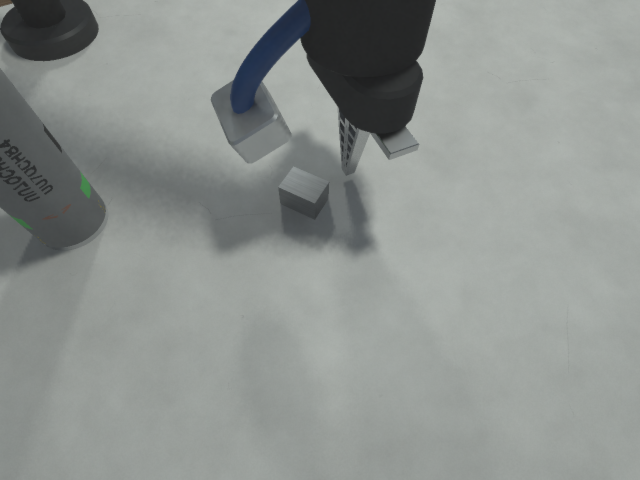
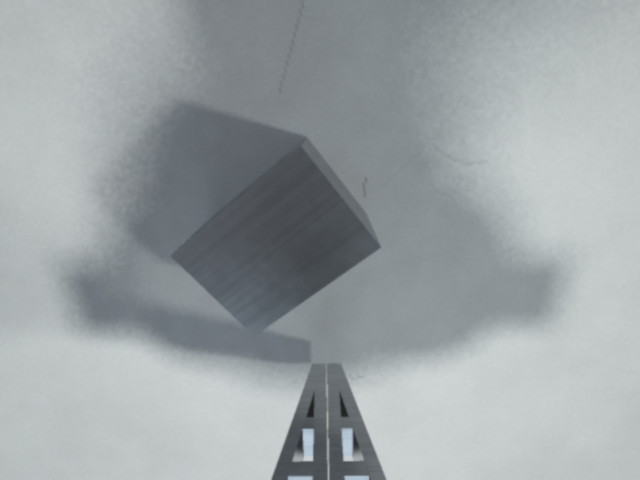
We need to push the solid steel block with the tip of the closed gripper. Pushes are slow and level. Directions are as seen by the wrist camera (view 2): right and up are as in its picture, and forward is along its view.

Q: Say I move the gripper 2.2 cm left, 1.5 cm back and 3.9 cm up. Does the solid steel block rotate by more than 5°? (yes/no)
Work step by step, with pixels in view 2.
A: The push goes from (326, 374) to (235, 233).
In view 2, it goes mostly up.
The center of mass is at (281, 231). Projected to the push's height, it's at (283, 225).
The push's line passes left of the center of mass.
Pushing up, left of the center of mass, turns it clockwise.
Answer: yes
